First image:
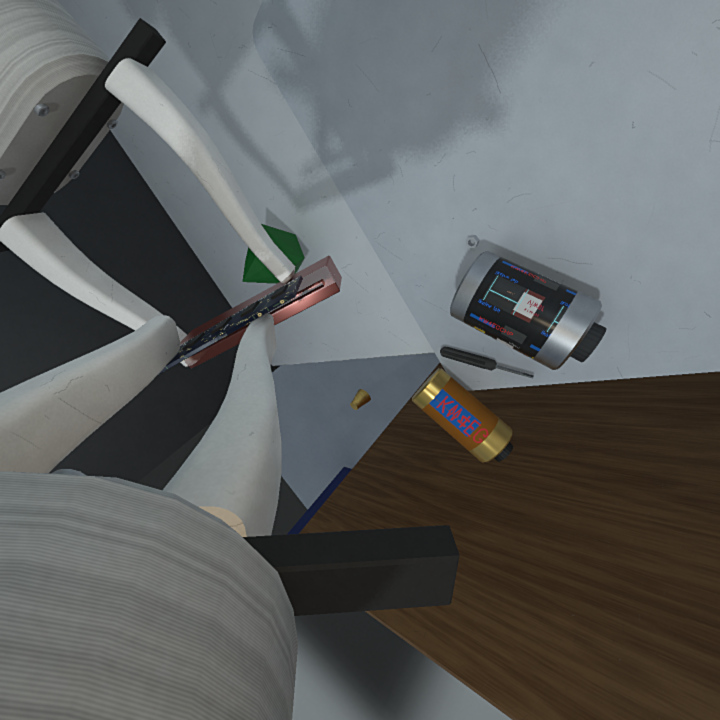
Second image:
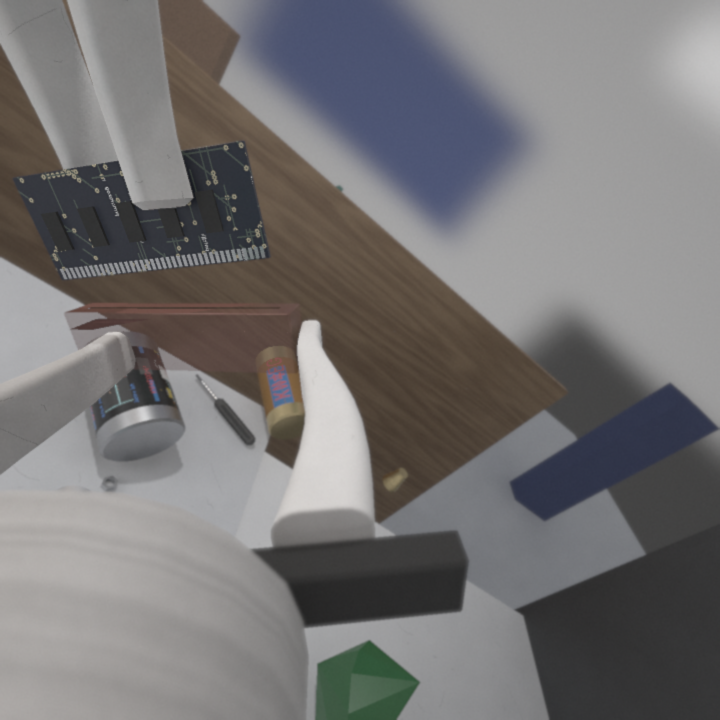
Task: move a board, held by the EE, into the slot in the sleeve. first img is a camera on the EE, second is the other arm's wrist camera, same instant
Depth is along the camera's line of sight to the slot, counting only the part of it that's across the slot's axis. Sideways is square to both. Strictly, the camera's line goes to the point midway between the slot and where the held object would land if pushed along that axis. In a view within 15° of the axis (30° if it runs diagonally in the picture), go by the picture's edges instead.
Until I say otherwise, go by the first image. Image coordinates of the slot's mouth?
(253, 321)
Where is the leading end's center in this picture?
(226, 320)
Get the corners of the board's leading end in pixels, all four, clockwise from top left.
(158, 357), (297, 277), (299, 280), (160, 360)
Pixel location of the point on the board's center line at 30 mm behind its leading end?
(204, 344)
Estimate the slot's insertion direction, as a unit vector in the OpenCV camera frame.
[-0.01, -0.47, 0.88]
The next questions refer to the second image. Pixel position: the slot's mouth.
(181, 307)
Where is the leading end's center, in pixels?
(161, 269)
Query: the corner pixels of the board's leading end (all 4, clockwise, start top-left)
(66, 280), (69, 279), (265, 257), (264, 258)
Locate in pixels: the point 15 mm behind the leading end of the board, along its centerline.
(145, 224)
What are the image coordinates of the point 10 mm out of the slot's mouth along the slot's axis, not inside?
(174, 282)
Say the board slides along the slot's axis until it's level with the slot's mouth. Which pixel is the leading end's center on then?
(173, 315)
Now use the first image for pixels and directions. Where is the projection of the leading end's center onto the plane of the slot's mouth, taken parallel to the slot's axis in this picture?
(237, 307)
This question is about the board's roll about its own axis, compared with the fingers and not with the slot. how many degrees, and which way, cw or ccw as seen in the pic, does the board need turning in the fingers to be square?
28° cw
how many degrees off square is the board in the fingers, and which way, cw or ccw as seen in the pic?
28° ccw
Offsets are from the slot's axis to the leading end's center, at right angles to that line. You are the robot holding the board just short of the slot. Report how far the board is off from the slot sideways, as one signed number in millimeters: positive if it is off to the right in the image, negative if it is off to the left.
-6.9 mm
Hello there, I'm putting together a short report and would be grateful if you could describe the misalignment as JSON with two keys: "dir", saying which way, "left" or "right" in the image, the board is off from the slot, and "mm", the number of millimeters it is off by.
{"dir": "left", "mm": 6.9}
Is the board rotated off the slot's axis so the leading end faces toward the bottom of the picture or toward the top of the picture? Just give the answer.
Down
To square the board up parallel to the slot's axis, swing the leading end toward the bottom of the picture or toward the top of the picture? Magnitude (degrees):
Up, 4°
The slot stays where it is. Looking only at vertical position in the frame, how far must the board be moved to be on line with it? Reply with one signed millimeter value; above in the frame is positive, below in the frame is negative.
-7.0 mm
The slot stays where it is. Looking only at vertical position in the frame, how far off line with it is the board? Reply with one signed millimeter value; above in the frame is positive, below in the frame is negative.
+7.0 mm
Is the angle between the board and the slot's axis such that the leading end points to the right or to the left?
Left
